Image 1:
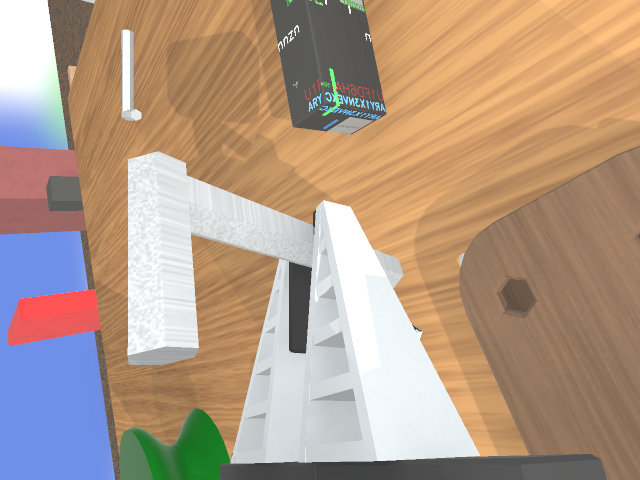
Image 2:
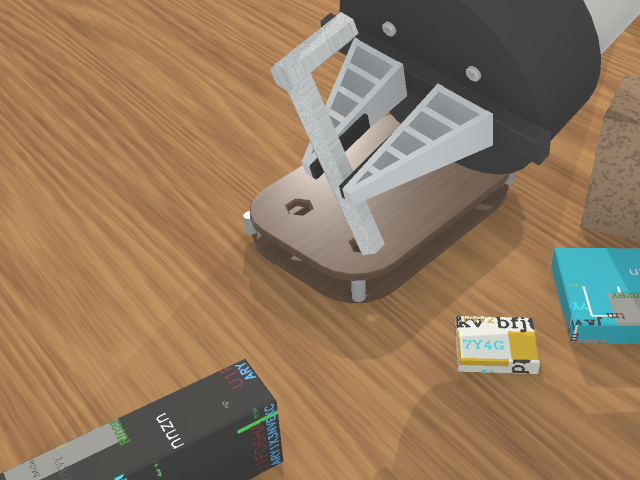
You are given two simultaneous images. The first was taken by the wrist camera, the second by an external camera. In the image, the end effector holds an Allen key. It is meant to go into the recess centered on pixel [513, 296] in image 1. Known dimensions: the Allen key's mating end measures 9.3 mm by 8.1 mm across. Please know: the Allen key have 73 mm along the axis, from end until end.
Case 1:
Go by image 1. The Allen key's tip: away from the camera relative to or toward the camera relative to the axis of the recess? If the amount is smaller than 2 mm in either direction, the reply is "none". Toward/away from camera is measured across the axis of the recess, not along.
away
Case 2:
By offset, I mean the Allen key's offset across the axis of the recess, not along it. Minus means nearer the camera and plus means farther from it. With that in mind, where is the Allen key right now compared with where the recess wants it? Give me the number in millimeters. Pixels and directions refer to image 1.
+21 mm
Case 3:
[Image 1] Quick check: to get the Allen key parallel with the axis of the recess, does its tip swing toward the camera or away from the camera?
toward
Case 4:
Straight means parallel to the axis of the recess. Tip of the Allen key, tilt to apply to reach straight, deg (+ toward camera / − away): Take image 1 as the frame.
15°
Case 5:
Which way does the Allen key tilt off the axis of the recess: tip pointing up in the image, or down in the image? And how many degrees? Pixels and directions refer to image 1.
down, 13 degrees
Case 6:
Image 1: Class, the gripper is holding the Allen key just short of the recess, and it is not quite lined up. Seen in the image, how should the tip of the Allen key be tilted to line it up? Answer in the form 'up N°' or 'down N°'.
up 13°
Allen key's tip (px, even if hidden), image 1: (389, 273)
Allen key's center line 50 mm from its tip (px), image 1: (250, 226)
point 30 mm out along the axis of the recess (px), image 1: (446, 318)
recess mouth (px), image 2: (363, 243)
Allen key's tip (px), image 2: (372, 247)
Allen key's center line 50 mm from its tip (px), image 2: (316, 122)
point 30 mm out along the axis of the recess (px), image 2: (363, 177)
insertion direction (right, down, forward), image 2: [0.04, 0.77, 0.64]
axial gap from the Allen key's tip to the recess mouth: 20 mm
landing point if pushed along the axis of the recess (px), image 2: (372, 290)
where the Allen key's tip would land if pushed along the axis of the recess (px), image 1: (432, 265)
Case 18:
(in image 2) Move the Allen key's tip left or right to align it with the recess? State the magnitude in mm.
left, 3 mm
